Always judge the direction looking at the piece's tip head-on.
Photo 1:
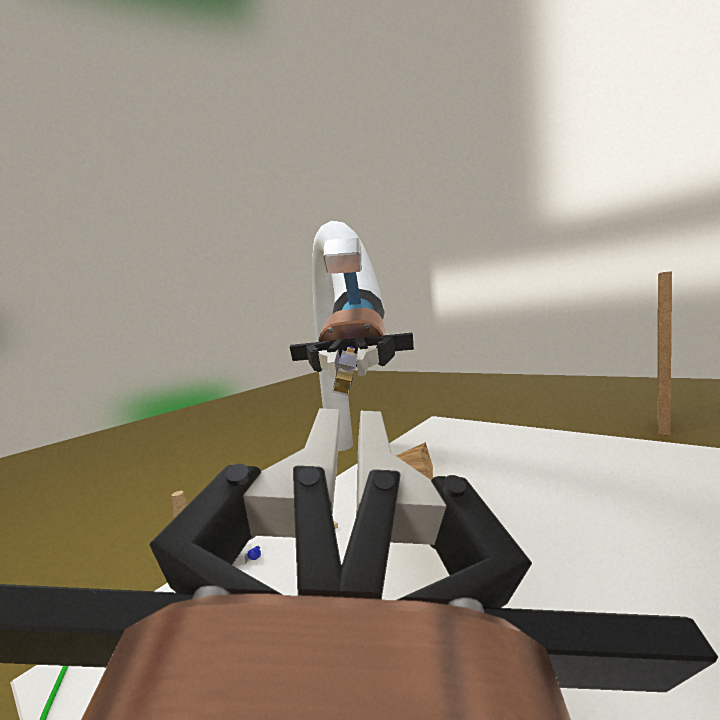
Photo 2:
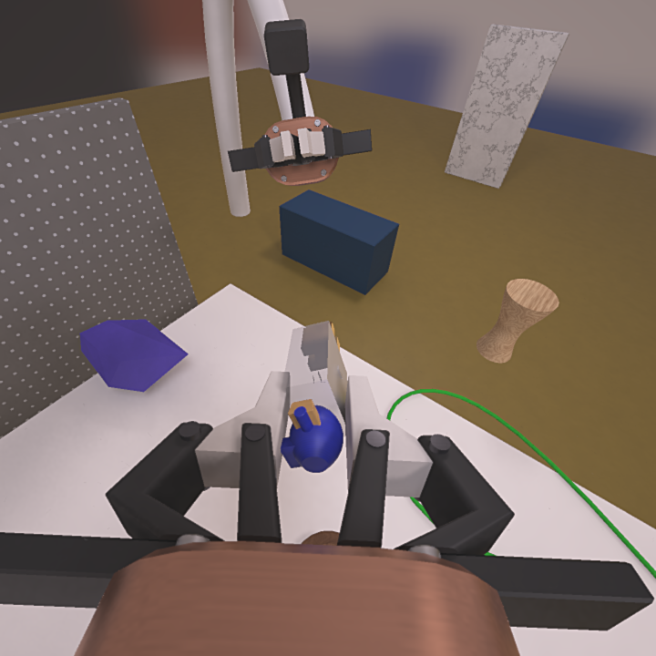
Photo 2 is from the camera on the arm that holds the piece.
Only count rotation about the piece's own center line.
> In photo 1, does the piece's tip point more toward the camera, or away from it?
Toward
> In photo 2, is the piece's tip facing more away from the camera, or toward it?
Away
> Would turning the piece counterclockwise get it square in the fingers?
Yes
